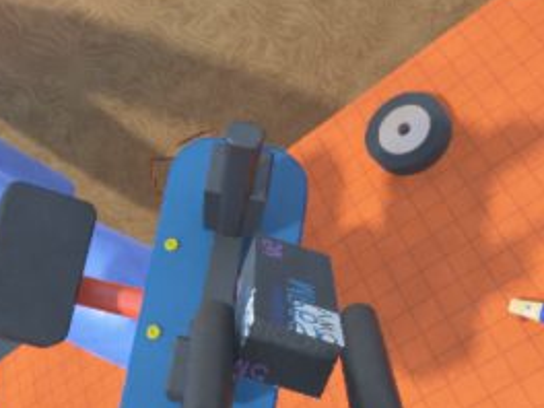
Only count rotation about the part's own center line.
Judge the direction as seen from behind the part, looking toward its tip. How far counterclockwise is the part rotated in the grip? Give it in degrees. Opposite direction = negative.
-18
